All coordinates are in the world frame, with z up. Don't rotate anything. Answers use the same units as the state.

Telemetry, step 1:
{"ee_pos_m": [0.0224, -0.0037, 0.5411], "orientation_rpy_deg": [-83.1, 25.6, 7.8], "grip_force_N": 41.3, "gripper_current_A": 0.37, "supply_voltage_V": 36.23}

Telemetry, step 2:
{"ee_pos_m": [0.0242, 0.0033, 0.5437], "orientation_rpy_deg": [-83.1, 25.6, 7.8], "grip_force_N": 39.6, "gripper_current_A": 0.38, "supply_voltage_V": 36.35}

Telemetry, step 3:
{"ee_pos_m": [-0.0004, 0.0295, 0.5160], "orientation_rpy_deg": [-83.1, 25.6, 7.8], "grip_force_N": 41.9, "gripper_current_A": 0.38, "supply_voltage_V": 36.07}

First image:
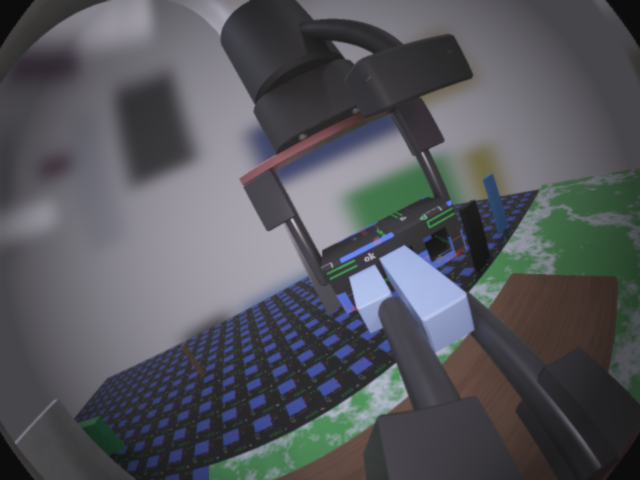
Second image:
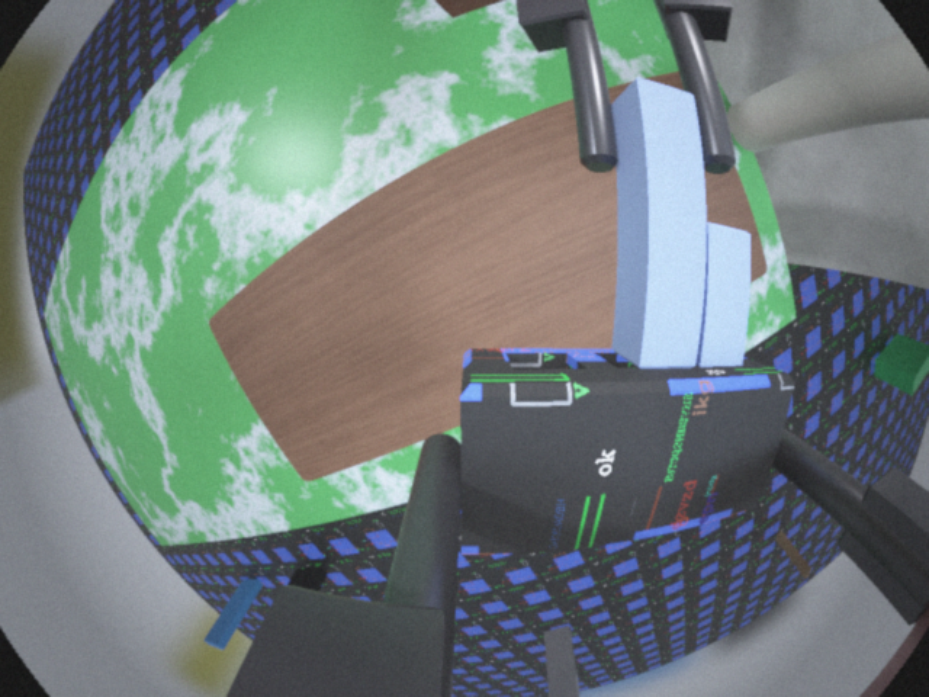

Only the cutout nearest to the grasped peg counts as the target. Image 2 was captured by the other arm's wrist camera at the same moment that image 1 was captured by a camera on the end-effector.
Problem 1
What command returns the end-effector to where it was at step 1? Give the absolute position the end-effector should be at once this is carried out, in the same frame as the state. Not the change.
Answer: [0.0224, -0.0037, 0.5411]
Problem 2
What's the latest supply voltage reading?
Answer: 36.07 V
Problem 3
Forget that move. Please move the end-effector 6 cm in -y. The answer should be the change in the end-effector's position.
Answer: [0.0000, -0.0600, 0.0000]
